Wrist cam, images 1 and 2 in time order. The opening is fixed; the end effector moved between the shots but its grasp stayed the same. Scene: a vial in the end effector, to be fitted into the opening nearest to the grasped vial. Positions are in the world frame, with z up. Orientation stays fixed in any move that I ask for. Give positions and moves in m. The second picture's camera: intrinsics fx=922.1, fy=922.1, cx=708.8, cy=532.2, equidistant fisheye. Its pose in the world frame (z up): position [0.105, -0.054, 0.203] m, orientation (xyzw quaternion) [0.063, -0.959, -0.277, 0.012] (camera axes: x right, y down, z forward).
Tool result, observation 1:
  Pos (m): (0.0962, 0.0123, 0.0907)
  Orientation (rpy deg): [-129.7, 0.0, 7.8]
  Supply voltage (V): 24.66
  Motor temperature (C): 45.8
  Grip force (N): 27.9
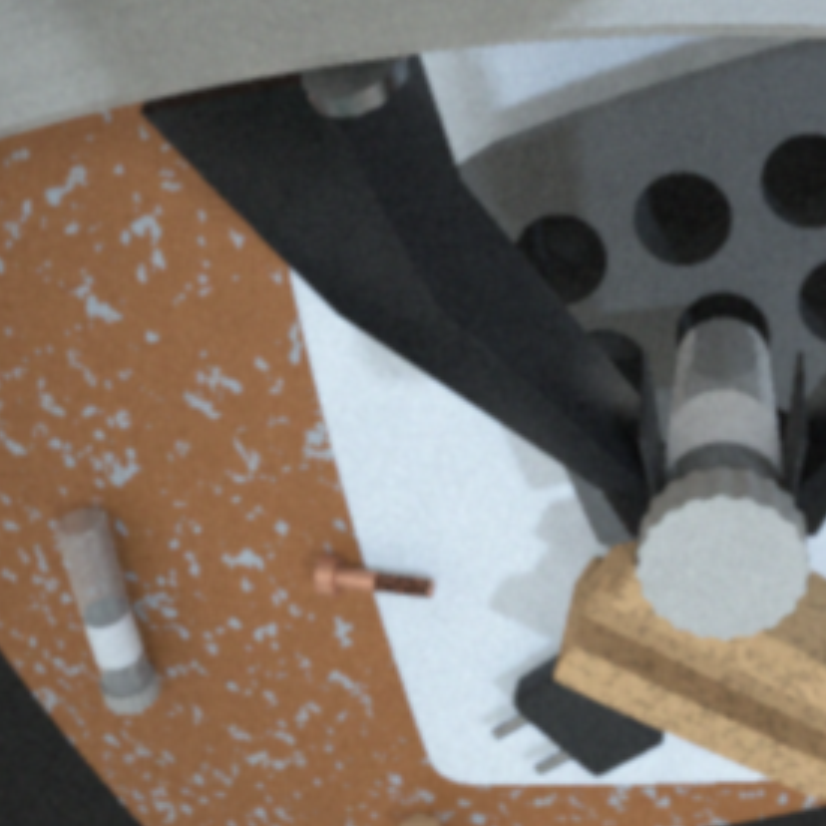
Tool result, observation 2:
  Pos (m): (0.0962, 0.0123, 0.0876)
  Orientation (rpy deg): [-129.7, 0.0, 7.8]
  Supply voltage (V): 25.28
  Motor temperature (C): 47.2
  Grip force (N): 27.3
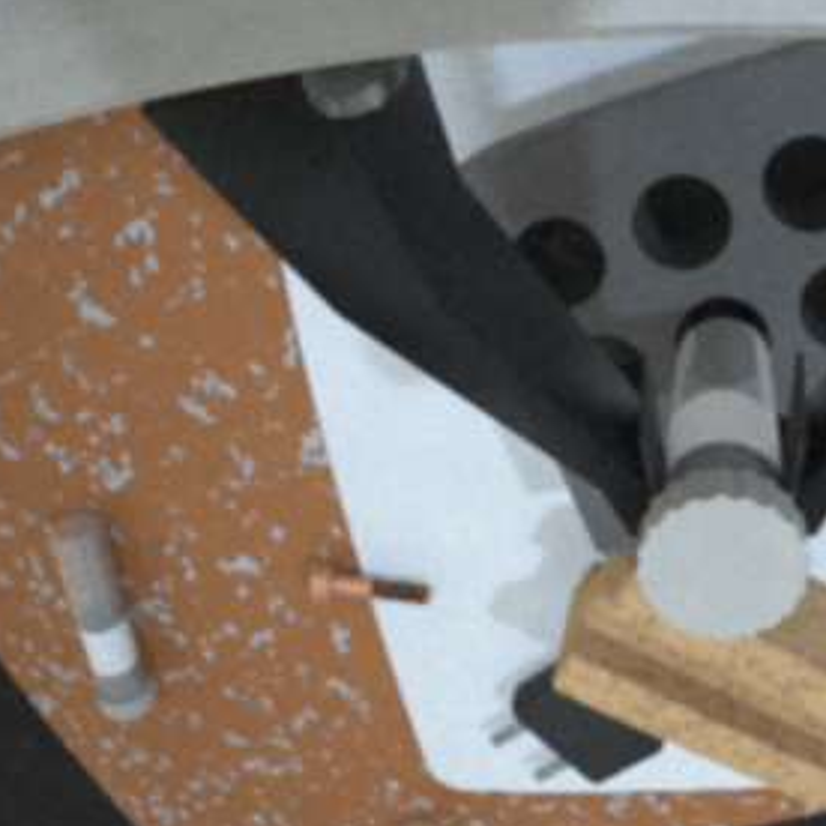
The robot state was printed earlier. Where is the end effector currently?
(0.0962, 0.0123, 0.0876)
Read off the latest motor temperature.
47.2 C
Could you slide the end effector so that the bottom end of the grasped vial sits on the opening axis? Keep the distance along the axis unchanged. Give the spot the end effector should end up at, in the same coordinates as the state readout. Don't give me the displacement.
(0.0963, 0.0115, 0.0876)
